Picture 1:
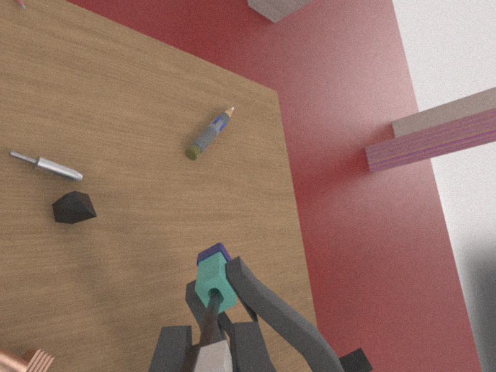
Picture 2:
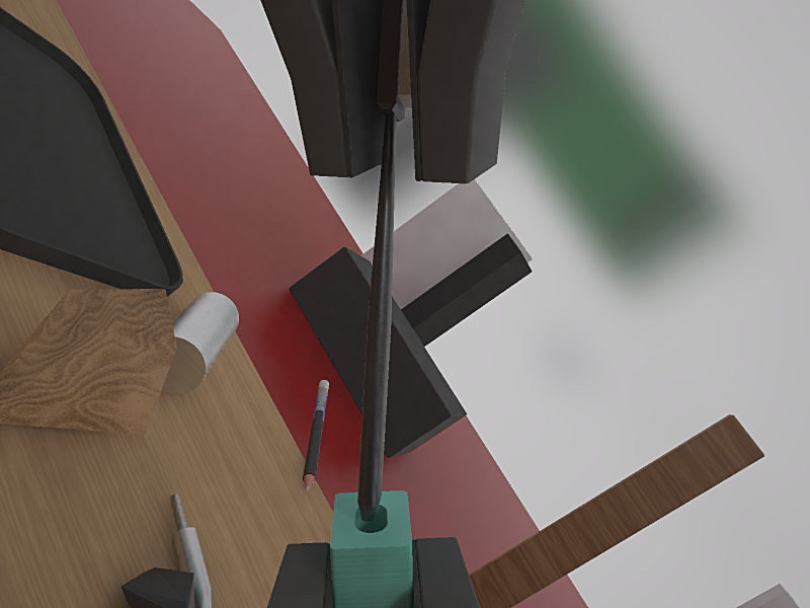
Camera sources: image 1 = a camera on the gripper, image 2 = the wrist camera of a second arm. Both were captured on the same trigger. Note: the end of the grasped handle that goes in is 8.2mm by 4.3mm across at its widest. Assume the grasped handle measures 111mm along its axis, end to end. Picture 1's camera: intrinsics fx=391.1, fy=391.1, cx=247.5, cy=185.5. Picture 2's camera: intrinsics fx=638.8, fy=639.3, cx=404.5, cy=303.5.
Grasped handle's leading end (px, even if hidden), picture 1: (215, 298)
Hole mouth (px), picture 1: (215, 296)
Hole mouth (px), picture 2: (371, 517)
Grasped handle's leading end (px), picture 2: (368, 517)
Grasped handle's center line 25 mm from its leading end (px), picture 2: (375, 400)
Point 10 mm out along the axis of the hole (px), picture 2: (370, 476)
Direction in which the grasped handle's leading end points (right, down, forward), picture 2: [-0.06, 1.00, 0.02]
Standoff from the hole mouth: 0.8 mm
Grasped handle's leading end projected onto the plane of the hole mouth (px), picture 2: (368, 520)
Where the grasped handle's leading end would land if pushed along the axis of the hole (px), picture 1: (215, 298)
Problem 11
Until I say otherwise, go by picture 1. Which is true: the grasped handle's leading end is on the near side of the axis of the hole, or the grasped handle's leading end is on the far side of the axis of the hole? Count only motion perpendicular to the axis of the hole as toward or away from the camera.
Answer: Far side
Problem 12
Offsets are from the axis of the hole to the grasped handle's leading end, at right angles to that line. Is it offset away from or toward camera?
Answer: Away
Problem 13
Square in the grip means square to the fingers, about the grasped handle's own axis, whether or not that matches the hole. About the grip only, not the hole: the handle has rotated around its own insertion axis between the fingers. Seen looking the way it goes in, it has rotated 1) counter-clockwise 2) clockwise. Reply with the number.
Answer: 1
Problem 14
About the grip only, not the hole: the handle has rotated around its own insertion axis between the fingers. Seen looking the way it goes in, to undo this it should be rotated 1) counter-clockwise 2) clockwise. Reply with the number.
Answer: 2
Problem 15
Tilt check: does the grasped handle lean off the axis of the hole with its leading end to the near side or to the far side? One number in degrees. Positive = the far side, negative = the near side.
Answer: 14
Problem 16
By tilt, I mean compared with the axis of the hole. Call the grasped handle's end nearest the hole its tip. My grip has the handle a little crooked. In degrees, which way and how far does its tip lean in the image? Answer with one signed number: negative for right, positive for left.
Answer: -3°
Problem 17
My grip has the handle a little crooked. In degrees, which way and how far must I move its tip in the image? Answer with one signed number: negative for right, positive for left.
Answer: 3°
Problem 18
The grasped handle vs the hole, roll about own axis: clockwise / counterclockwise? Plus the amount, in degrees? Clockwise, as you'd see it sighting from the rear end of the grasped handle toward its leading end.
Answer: 12° clockwise
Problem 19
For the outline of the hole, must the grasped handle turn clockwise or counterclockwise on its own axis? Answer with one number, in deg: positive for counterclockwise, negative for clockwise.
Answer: 12
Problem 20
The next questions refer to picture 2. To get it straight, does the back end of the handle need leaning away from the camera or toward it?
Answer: Toward the camera
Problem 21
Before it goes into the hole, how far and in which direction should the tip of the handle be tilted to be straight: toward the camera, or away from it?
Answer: 14° away from the camera
